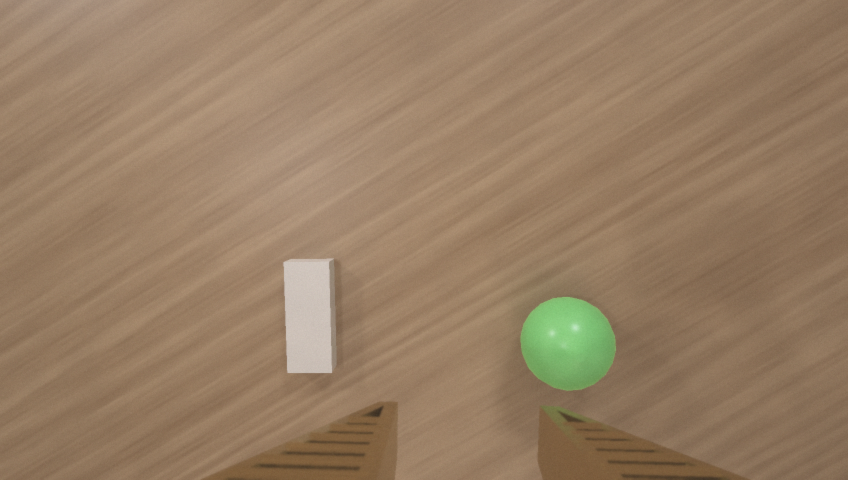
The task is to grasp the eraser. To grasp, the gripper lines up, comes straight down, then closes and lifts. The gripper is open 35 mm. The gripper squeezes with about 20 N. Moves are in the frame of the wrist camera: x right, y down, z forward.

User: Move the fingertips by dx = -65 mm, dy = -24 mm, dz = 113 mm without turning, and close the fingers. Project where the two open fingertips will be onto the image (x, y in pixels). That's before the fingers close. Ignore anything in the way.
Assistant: (275, 288) and (348, 290)

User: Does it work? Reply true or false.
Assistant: true

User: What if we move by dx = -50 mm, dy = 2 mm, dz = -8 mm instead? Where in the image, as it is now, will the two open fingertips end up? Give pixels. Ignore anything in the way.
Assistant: (182, 450) and (331, 454)

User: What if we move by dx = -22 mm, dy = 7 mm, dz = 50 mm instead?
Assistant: (341, 394) and (440, 396)
